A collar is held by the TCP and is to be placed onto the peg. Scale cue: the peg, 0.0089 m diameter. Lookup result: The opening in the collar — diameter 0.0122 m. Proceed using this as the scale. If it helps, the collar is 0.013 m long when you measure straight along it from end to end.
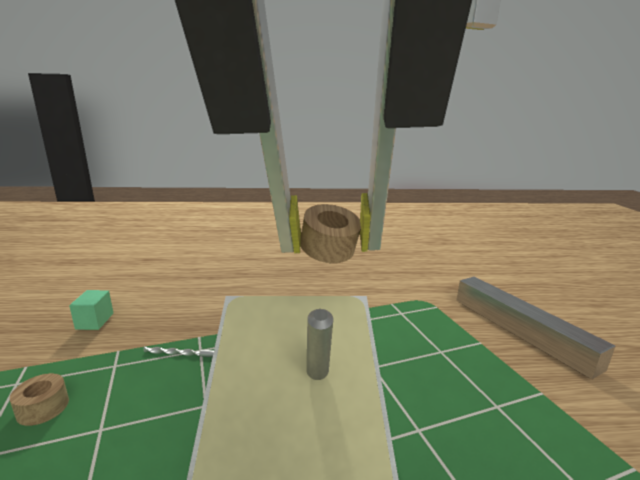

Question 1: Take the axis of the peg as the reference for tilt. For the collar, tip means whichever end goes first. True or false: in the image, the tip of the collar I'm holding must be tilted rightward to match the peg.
True
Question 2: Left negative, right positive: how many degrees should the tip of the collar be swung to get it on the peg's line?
7.4°
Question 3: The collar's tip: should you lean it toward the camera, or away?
away
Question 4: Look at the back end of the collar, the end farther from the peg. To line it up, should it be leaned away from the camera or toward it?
Toward it
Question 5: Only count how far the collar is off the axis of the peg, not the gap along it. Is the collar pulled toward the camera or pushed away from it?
pushed
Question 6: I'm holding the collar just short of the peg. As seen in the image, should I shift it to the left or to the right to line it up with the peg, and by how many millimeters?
To the left, 1 mm
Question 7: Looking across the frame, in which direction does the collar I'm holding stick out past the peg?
To the right.
